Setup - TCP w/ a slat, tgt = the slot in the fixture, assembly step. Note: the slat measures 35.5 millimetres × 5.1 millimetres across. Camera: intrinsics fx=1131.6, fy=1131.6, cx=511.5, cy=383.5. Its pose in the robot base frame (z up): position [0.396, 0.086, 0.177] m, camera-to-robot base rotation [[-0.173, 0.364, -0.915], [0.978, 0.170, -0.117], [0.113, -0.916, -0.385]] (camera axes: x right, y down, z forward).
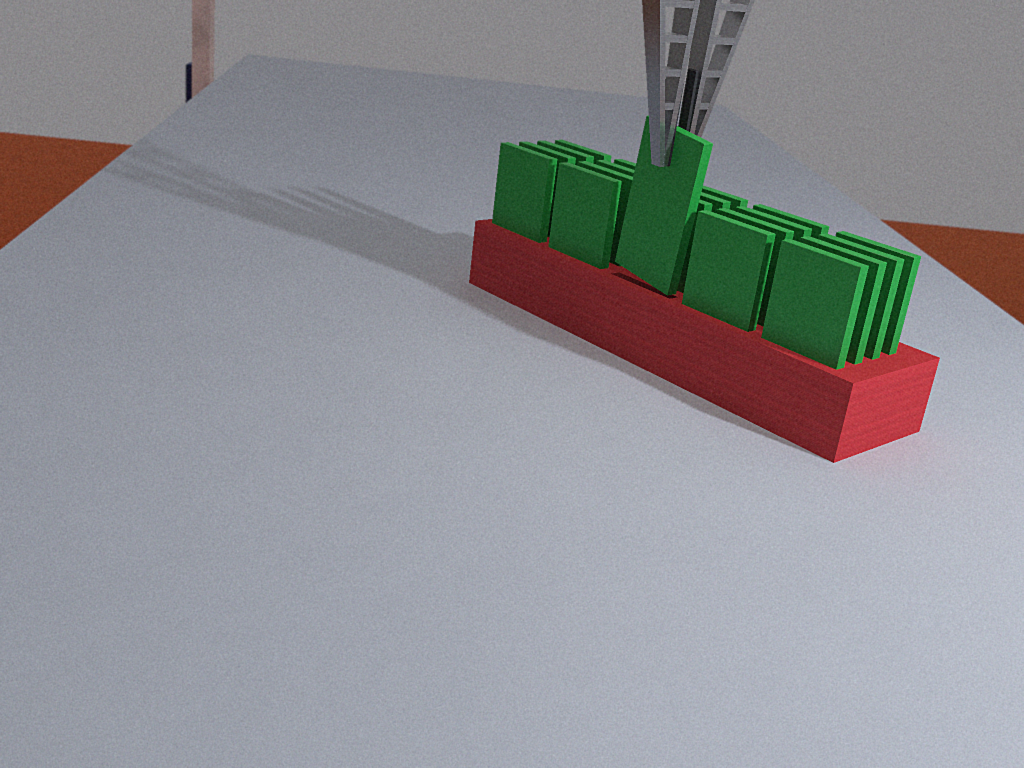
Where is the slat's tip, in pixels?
[644, 277]
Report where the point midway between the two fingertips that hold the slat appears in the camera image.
[671, 164]
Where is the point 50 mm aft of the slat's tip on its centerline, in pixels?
[670, 168]
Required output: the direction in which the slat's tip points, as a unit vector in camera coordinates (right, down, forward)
[-0.15, 0.86, 0.48]
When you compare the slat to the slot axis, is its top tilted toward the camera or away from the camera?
Toward
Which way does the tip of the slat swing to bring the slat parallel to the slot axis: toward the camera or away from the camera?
Toward
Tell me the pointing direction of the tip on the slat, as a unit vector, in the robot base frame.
[-0.10, -0.06, -0.99]
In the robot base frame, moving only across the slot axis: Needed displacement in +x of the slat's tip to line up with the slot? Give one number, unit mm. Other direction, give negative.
0.0
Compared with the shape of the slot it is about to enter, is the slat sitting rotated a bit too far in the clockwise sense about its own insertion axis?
Yes
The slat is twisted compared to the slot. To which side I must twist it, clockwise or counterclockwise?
Counterclockwise
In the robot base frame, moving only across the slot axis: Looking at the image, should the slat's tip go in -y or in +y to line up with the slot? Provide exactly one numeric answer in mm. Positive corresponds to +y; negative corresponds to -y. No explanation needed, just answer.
0.1
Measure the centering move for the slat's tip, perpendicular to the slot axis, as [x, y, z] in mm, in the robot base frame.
[0.0, 0.1, 0.0]
